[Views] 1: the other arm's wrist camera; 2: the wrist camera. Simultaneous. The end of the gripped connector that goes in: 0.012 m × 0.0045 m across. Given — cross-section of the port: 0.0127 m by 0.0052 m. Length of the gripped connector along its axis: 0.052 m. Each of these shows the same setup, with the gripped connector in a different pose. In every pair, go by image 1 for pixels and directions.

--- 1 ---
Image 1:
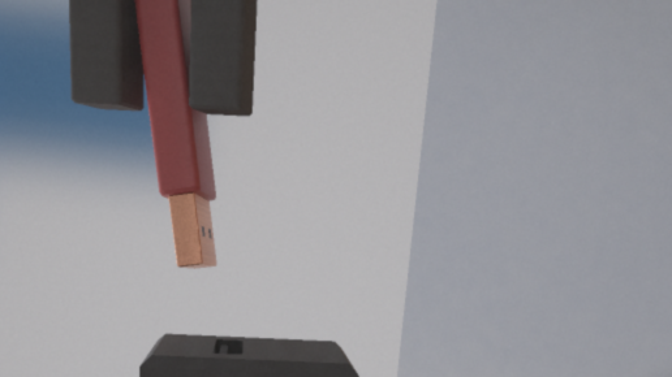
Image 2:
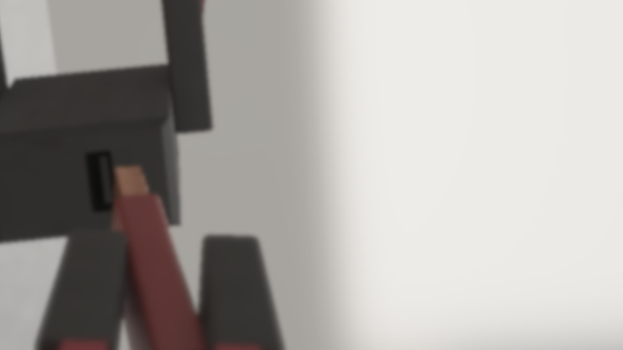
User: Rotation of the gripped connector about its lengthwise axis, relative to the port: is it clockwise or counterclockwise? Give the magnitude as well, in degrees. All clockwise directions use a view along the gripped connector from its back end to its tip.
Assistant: Clockwise, 9°
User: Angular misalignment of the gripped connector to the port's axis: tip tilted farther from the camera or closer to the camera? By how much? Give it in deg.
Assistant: Closer, 8°
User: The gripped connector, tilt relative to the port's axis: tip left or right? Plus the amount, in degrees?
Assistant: Right, 9°
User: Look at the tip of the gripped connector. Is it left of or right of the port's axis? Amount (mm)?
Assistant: Left, 5.9 mm
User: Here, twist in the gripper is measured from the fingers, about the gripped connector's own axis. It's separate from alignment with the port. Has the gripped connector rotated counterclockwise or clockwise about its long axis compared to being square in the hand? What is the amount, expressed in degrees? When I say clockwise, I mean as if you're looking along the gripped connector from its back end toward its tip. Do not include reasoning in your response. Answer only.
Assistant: Clockwise, 1°
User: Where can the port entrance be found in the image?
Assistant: (228, 346)

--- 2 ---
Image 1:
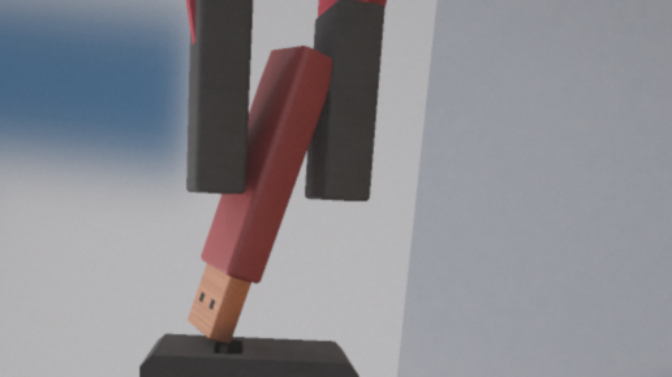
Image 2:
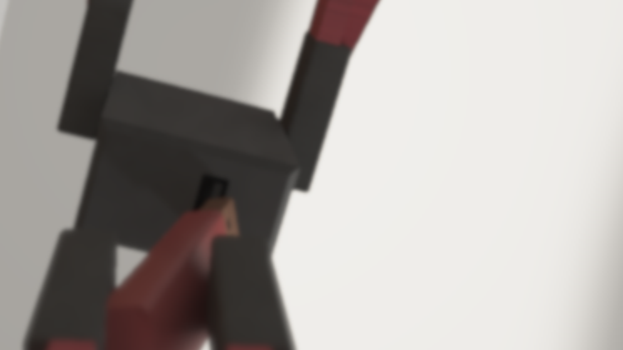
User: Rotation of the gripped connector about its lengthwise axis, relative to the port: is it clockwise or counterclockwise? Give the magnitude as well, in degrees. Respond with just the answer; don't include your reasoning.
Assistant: Counterclockwise, 25°
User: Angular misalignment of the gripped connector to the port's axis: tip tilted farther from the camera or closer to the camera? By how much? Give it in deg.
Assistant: 0°
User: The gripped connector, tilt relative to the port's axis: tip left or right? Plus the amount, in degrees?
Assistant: Left, 17°
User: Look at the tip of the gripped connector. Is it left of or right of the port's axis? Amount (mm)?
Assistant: Left, 3.9 mm
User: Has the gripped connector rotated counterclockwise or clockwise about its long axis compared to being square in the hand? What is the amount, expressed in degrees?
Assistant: Counterclockwise, 13°
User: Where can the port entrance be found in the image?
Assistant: (228, 346)
